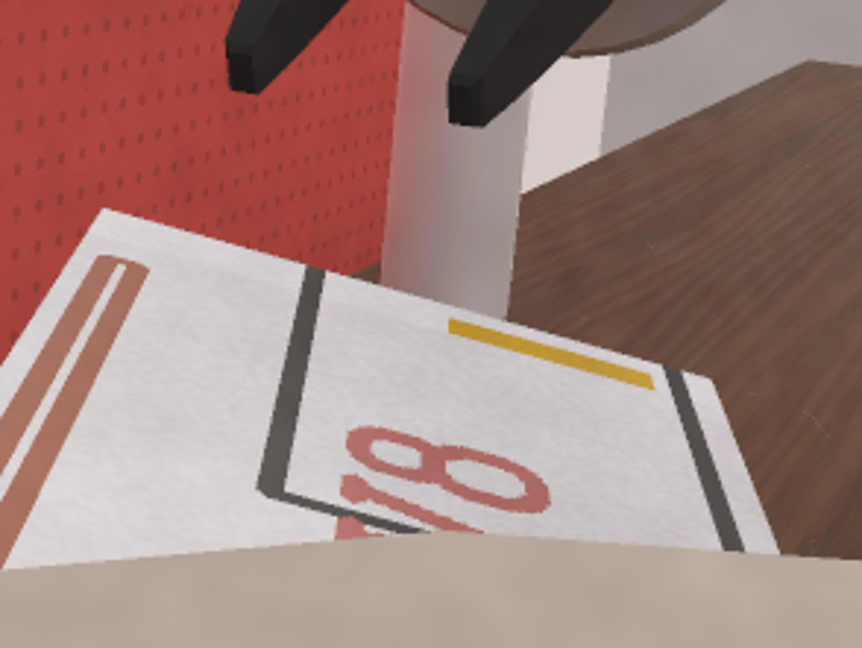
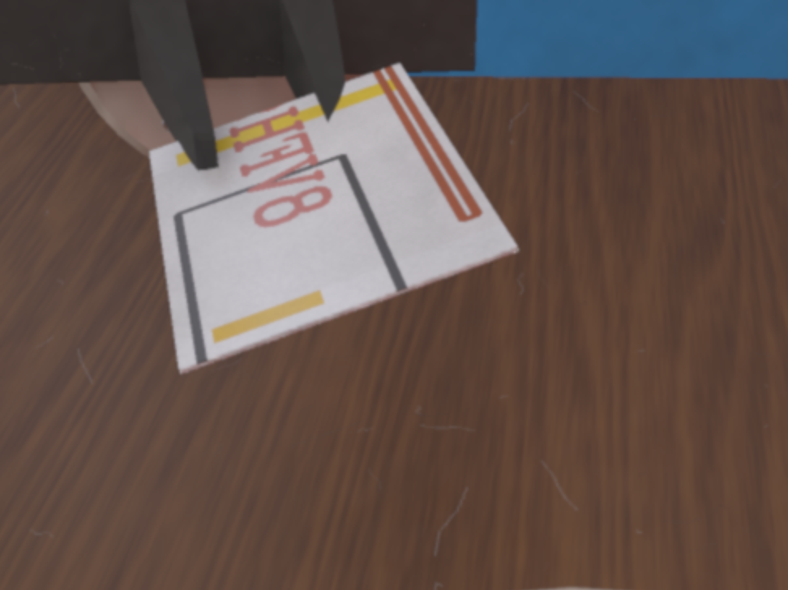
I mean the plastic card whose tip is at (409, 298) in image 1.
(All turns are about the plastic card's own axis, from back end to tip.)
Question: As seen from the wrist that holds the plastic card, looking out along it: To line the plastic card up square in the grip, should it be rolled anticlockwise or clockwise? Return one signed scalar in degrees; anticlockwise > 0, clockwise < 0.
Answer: 17

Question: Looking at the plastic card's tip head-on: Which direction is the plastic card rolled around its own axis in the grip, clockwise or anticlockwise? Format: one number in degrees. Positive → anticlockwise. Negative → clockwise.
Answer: 17

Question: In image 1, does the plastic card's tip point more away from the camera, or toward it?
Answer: Away
